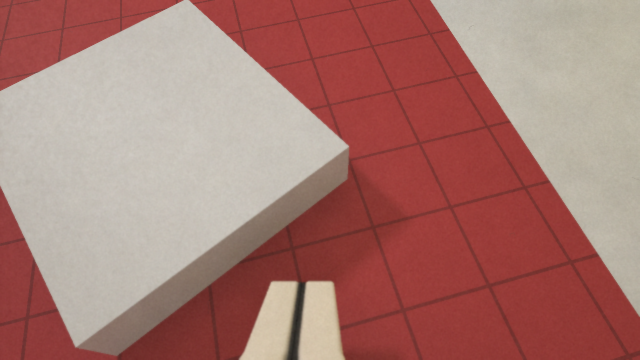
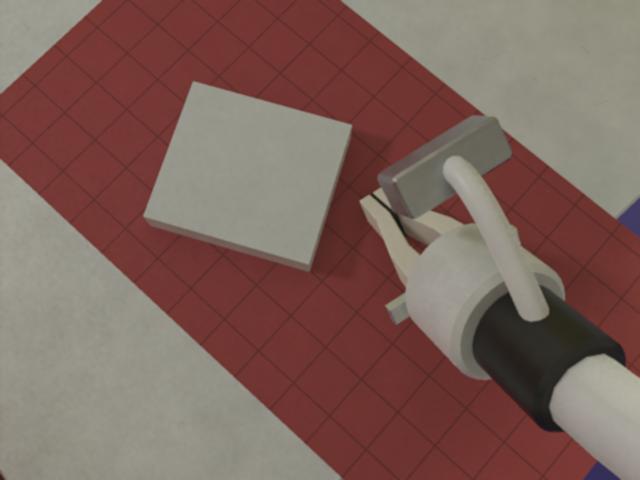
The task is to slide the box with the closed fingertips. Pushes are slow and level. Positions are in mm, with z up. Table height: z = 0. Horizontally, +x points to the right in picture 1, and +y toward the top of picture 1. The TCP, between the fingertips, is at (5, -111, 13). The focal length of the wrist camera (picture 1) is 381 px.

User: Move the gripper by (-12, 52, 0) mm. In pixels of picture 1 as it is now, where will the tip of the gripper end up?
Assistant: (276, 168)

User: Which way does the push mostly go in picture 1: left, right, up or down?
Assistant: up

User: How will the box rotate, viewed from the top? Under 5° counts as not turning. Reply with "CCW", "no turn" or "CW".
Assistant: CCW
